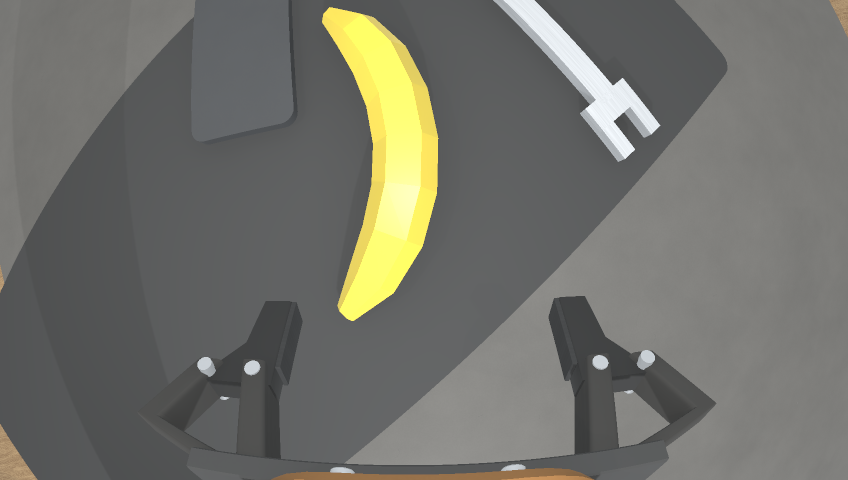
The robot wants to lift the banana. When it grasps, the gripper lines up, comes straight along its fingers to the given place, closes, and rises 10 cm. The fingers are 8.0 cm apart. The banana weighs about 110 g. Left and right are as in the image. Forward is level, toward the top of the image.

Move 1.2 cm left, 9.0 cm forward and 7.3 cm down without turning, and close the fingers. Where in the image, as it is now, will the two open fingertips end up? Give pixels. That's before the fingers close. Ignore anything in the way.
[323, 107] and [481, 103]

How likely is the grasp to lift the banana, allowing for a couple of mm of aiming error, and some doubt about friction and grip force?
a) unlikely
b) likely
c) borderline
a
